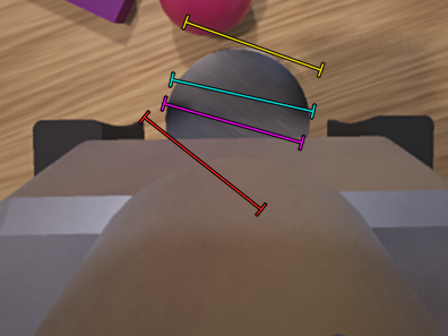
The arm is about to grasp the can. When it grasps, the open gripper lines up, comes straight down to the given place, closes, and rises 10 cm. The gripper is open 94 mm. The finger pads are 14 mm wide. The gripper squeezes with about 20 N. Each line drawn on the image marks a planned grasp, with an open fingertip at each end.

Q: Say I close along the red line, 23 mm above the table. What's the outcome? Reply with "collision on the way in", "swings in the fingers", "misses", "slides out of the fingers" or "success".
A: slides out of the fingers
